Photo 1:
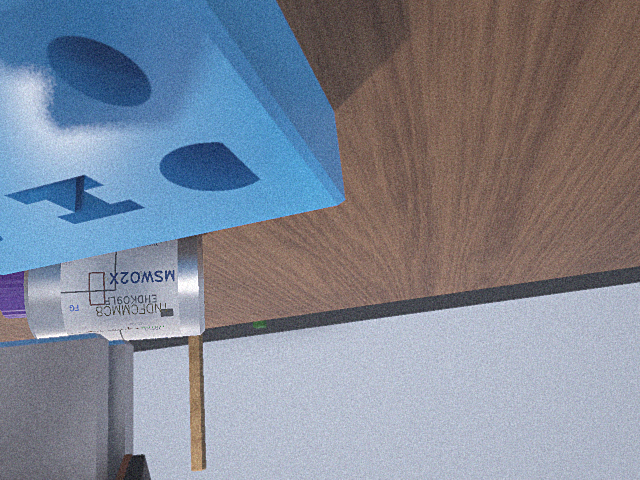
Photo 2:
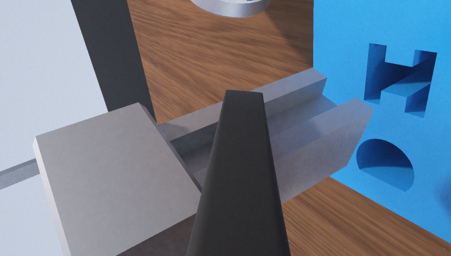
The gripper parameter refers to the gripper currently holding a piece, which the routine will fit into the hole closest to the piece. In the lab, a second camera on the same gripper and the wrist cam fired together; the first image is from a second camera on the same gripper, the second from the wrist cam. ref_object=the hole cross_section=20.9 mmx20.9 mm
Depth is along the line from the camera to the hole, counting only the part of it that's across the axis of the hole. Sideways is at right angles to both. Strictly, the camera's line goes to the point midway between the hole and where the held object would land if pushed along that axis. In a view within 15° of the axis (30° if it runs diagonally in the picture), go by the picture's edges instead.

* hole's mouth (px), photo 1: (79, 202)
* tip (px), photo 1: (68, 341)
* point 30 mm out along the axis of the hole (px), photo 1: (72, 332)
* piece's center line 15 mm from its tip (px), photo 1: (66, 416)
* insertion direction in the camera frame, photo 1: [-0.10, -0.94, 0.31]
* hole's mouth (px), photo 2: (395, 79)
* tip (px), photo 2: (333, 115)
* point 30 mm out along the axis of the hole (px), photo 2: (334, 112)
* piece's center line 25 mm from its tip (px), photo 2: (261, 150)
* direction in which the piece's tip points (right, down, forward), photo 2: [0.84, -0.35, 0.42]
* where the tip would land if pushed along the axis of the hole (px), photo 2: (398, 80)
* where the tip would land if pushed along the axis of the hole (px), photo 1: (75, 200)

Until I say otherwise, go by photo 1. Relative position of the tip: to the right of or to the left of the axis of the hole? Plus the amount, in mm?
0.7 mm left

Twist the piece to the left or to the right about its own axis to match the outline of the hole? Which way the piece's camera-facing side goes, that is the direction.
left

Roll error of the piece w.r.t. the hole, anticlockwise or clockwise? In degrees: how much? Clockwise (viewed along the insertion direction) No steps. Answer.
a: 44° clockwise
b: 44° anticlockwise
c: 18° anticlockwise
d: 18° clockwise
d

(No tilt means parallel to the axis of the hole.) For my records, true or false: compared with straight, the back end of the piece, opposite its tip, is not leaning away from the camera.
False

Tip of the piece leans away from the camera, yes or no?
No

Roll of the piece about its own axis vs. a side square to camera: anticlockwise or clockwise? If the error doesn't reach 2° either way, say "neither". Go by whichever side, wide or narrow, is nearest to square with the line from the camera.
anticlockwise

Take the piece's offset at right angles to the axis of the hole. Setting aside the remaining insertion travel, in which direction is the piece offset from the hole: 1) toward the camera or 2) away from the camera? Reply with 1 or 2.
1

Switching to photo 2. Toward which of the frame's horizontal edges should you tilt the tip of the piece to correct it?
Toward the top edge

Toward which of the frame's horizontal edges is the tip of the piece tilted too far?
Toward the bottom edge
